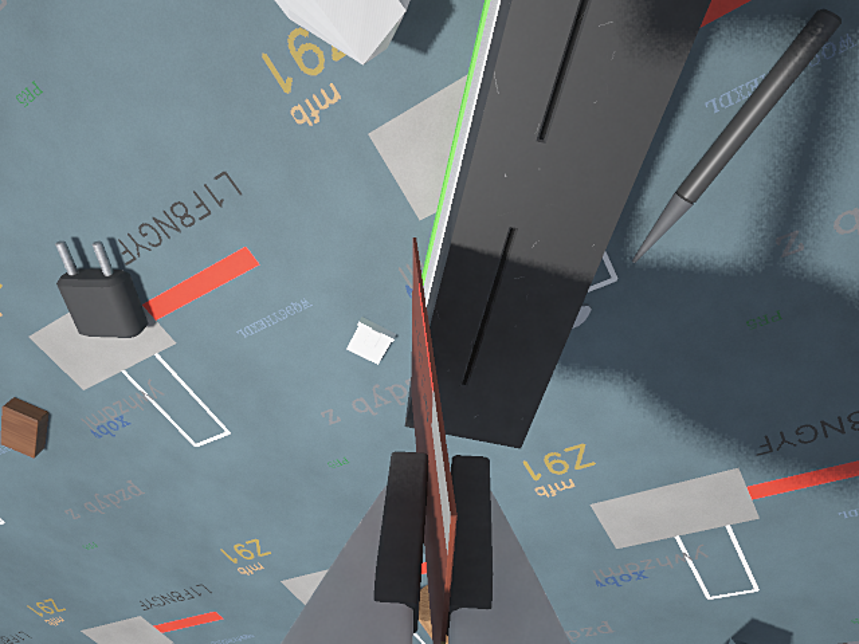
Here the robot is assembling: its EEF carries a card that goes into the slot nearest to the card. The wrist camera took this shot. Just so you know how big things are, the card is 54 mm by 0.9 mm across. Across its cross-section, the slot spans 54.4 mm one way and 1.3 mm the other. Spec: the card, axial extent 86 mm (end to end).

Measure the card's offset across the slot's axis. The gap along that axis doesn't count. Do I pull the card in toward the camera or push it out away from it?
Pull it in toward the camera, 2.7 mm.
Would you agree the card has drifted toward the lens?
No
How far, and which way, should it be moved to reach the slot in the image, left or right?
20.9 mm right
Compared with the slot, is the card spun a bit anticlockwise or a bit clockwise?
anticlockwise
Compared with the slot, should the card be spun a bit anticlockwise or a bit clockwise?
clockwise
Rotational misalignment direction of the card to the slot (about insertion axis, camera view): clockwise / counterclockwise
counterclockwise
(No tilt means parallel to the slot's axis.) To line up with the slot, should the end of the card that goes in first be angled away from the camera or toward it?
away
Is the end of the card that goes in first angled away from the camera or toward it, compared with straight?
toward
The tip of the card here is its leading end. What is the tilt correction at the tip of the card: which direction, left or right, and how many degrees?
Right, 8°
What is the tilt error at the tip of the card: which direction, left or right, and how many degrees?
Left, 8°
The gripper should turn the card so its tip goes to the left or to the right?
So the tip goes to the right.
